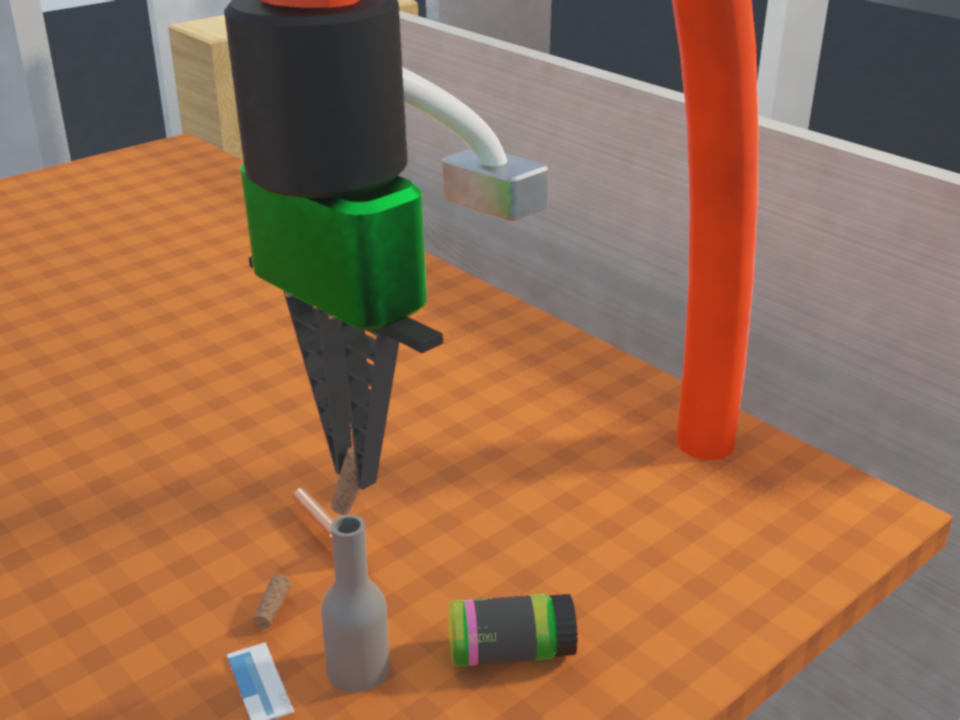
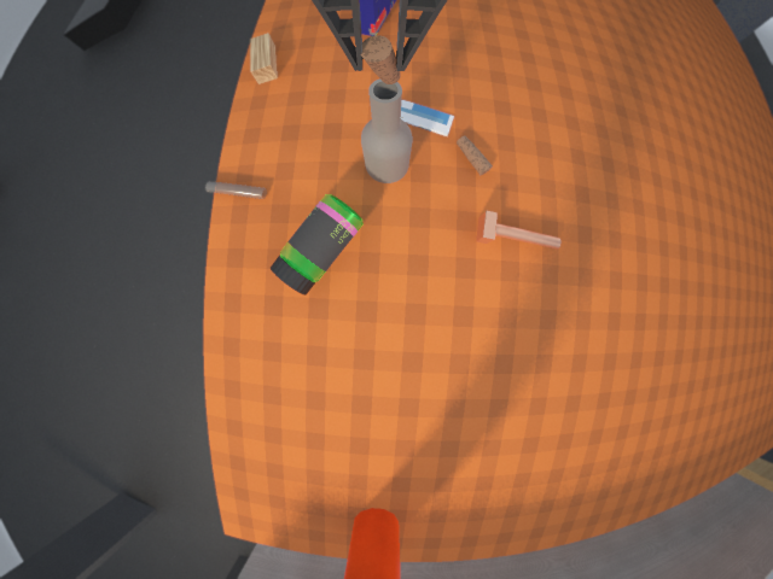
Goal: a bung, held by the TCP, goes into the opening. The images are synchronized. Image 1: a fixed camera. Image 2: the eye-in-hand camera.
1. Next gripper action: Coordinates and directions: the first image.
Tilt the bung's rear end 21 degrees left and 2 degrees toward the camera, pivoting on its tip. Move the bung 3 mm right and 1 mm toward the camera. Then push it straight in.
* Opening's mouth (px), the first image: (347,525)
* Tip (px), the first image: (340,508)
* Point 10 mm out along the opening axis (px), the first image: (346,510)
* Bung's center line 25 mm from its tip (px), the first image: (354,470)
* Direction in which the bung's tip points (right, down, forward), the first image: [-0.35, 0.85, 0.40]
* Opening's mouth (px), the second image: (385,90)
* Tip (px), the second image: (390,75)
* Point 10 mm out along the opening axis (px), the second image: (385,79)
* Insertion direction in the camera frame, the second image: [0.05, 0.01, 1.00]
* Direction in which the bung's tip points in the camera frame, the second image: [0.23, -0.30, 0.93]
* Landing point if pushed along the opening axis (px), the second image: (390,87)
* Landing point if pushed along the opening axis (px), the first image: (341,524)

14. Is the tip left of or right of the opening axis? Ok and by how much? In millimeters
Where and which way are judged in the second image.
Right, 3 mm

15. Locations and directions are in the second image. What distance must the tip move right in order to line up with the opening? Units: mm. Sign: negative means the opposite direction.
-3
